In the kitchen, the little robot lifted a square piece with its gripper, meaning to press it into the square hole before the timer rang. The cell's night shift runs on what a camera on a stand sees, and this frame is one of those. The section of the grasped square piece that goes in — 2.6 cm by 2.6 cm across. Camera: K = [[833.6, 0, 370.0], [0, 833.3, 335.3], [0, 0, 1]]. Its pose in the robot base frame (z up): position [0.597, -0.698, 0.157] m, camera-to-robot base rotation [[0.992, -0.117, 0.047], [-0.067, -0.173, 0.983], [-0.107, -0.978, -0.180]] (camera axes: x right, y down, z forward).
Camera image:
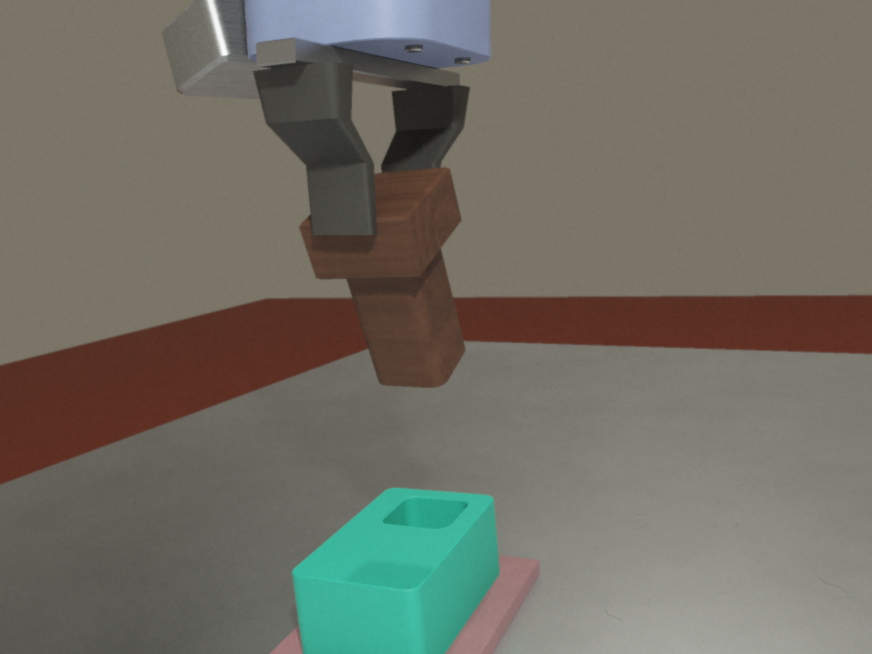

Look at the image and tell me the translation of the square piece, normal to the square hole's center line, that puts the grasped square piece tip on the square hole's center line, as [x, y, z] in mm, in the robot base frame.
[-3.1, 10.3, 0.0]
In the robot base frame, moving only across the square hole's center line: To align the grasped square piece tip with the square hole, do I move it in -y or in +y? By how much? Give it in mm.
10.3 mm +y
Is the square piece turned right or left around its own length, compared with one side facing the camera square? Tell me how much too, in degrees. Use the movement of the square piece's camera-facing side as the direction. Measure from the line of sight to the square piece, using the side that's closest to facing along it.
31 degrees left
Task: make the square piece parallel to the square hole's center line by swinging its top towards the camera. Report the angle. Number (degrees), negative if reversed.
-20
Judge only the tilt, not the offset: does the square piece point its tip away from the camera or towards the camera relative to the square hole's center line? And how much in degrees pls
20 degrees away
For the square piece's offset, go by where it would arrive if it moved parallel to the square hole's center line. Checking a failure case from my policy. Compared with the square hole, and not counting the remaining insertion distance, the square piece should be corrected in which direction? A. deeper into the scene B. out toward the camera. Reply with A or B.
A
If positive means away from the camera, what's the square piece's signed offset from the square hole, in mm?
-9.9 mm
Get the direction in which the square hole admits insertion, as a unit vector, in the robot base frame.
[0.00, 0.00, -1.00]
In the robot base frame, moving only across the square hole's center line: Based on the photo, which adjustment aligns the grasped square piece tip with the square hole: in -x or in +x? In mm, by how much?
3.1 mm -x
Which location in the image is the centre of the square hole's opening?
(425, 511)
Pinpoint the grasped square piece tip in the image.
(422, 364)
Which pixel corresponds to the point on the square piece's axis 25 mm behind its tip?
(405, 302)
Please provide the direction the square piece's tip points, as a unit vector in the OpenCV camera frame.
[0.26, 0.83, 0.49]
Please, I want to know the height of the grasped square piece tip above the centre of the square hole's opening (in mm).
57.9
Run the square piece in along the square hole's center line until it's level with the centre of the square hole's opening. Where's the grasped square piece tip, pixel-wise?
(437, 521)
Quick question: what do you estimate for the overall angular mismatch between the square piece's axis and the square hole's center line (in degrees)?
22
